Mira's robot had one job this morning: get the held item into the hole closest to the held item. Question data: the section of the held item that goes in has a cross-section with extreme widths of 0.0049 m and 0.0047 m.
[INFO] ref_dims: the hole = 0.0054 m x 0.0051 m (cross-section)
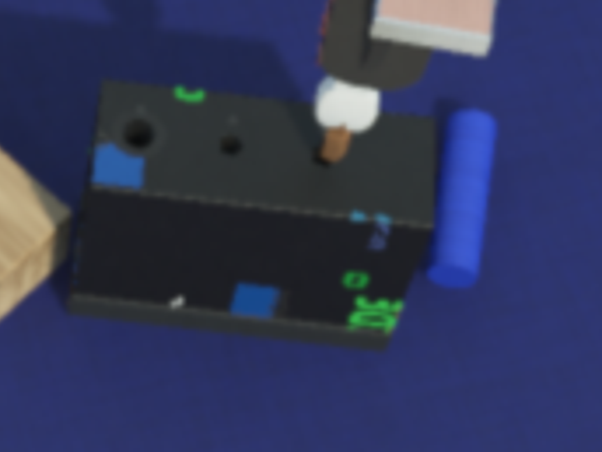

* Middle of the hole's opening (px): (323,155)
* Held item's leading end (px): (332,151)
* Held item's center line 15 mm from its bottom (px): (343,113)
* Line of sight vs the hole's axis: 29°
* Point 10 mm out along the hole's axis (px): (330,132)
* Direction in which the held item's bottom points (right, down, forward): [-0.04, 0.56, 0.83]
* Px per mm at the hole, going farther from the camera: 4.2
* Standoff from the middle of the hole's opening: 5 mm
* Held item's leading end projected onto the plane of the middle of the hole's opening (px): (328,162)
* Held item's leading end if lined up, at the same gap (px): (326,144)

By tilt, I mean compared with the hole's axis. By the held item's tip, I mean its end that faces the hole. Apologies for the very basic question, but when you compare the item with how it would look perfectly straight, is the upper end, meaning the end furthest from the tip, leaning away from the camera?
Yes

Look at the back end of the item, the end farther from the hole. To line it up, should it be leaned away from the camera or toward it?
Toward it

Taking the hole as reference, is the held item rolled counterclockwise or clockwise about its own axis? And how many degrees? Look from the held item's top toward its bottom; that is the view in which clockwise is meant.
Unclear from this view: somewhere between 33° clockwise and 7° counterclockwise. I'd look again from closer, or from another side.

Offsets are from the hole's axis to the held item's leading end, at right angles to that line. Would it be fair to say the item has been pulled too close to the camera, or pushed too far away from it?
pulled
